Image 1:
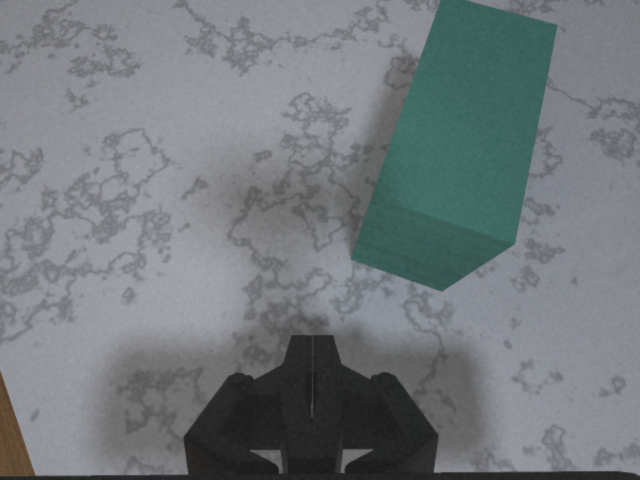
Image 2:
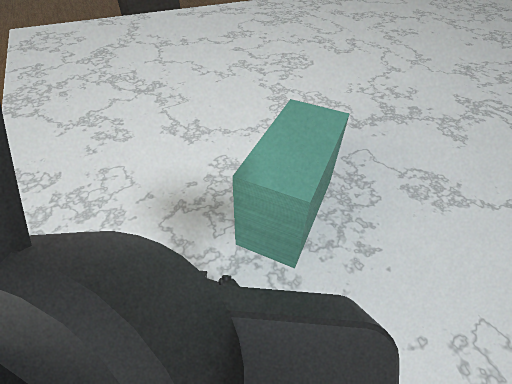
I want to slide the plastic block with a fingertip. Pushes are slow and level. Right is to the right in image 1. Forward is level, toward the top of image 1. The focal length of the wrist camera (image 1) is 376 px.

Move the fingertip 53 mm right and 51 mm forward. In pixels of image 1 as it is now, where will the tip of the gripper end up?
(439, 231)

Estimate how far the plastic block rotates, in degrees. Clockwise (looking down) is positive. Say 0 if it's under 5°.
-15
